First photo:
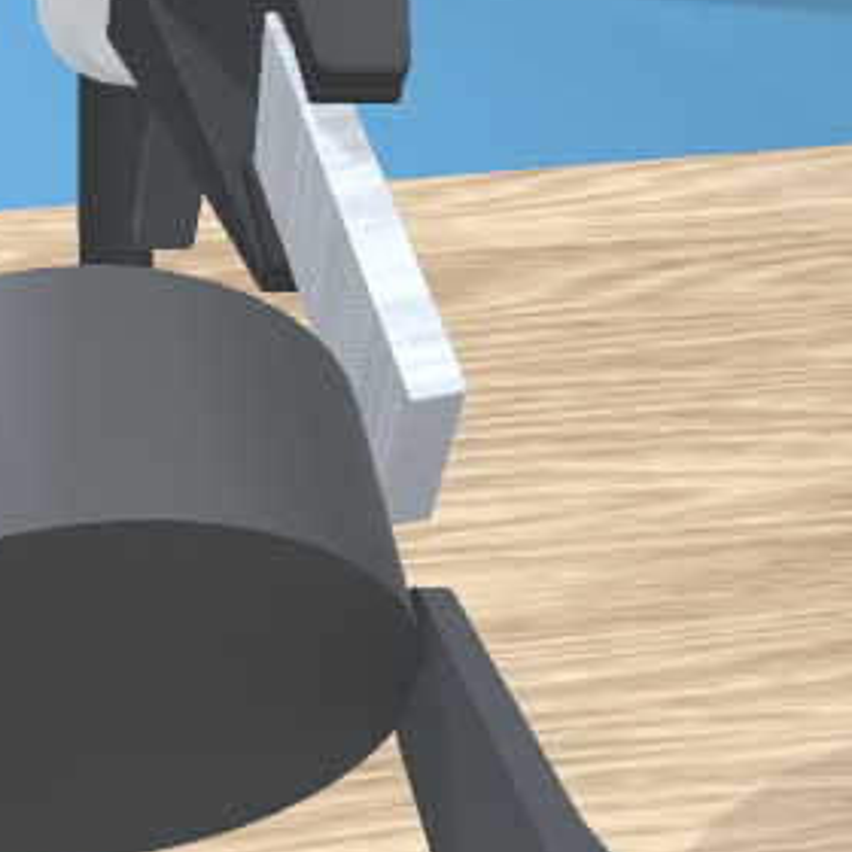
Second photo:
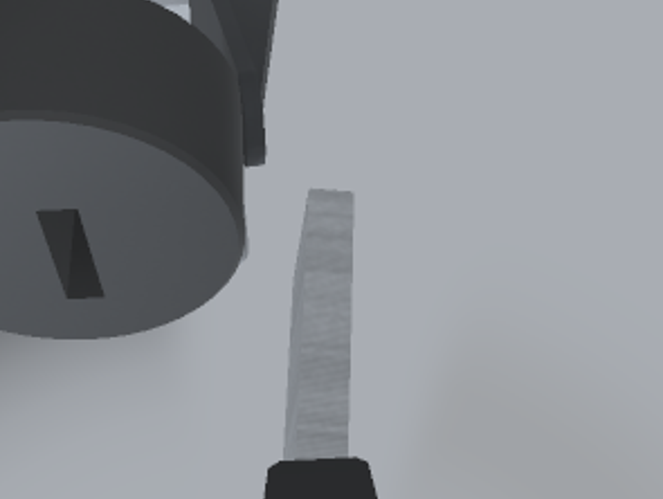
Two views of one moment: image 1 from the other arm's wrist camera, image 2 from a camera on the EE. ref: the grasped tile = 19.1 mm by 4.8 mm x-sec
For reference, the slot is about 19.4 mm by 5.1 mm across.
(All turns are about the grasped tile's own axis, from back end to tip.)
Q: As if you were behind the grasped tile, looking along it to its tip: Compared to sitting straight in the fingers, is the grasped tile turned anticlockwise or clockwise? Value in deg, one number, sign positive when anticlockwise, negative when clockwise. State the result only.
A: -7

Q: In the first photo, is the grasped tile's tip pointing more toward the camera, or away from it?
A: Toward

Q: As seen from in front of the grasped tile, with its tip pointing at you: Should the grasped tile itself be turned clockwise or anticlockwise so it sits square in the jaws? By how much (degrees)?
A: Clockwise, 7°

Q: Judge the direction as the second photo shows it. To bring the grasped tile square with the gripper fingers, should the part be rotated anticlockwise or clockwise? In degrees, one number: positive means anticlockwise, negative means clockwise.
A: 7

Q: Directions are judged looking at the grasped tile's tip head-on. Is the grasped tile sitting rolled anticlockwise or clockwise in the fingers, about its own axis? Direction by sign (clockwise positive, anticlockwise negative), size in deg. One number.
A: -7
